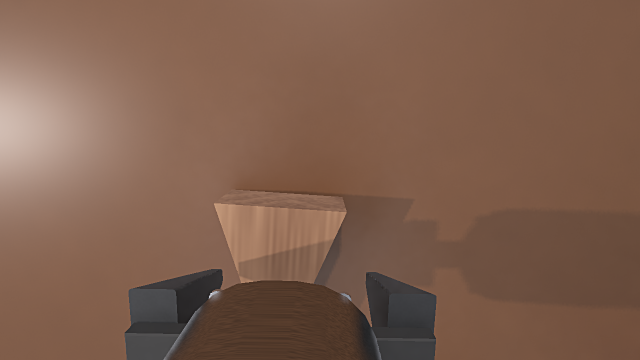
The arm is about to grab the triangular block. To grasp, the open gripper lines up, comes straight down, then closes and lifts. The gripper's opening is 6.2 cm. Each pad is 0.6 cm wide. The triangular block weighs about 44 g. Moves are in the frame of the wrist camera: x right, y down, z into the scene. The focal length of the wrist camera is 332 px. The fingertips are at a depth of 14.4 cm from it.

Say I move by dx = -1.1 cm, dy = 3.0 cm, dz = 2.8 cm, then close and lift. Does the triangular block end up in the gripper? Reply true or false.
true
